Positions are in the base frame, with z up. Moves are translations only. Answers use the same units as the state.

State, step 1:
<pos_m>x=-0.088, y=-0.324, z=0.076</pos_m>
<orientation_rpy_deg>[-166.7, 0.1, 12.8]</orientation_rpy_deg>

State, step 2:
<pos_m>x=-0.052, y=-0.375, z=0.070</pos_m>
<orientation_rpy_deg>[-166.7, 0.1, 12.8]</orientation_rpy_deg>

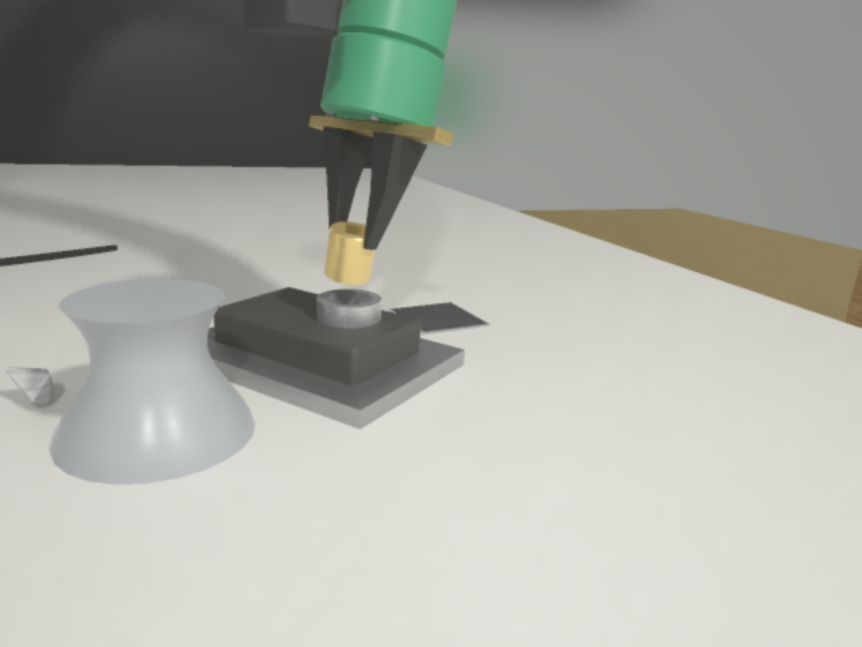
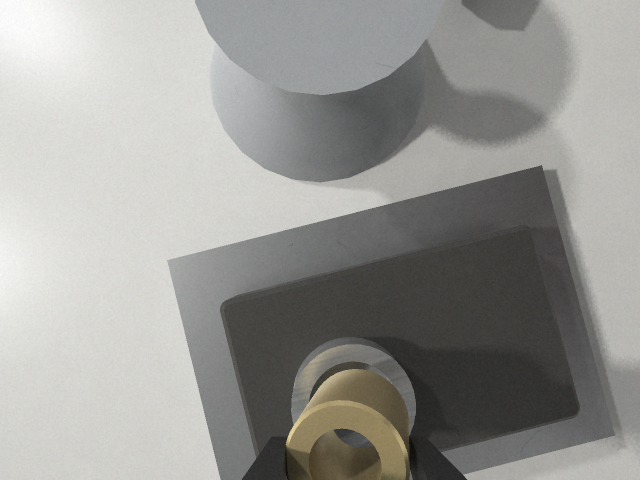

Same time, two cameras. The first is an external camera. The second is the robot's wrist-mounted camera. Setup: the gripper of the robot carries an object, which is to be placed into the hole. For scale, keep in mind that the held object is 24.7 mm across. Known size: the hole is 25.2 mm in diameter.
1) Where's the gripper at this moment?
x=-0.052, y=-0.375, z=0.070
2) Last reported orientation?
[-166.7, 0.1, 12.8]
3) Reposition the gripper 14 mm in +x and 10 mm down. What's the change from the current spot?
x=0.014, y=0.000, z=-0.010
